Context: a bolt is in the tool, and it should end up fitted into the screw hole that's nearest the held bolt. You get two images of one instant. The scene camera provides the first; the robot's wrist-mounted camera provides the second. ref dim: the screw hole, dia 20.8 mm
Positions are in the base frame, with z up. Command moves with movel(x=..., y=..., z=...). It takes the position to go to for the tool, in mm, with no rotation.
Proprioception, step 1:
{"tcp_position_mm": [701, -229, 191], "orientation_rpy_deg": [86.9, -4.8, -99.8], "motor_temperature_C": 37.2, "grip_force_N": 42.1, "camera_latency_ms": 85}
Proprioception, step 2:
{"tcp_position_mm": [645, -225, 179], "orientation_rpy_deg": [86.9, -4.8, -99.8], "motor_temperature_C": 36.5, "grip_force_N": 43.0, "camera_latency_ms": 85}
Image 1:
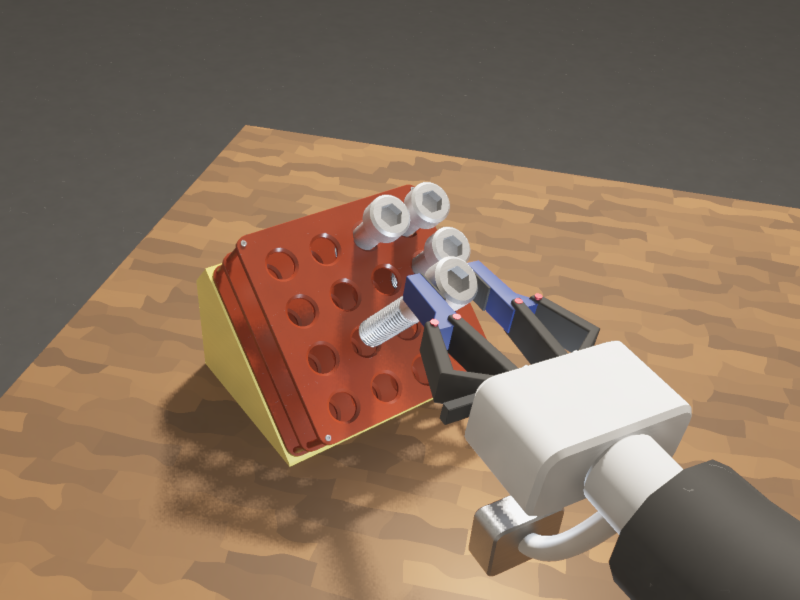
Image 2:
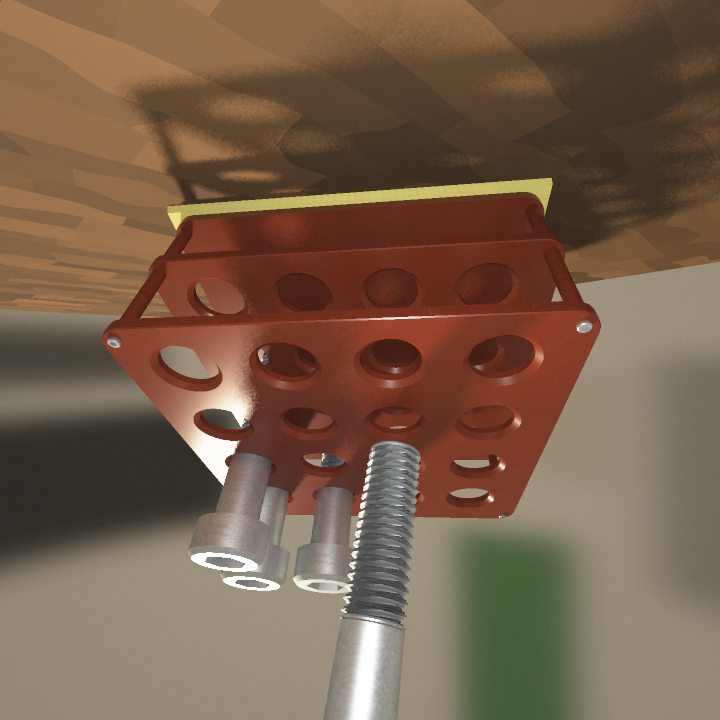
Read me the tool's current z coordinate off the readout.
179
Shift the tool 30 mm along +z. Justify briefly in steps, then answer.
Now at [645, -225, 179]
Move by [0, 0, 30]
x: 645 + 0 = 645
y: -225 + 0 = -225
z: 179 + 30 = 209
Answer: movel(x=645, y=-225, z=209)
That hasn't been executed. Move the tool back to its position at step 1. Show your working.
Now at [645, -225, 179]
Move by [56, -4, 12]
x: 645 + 56 = 701
y: -225 - 4 = -229
z: 179 + 12 = 191
Answer: movel(x=701, y=-229, z=191)
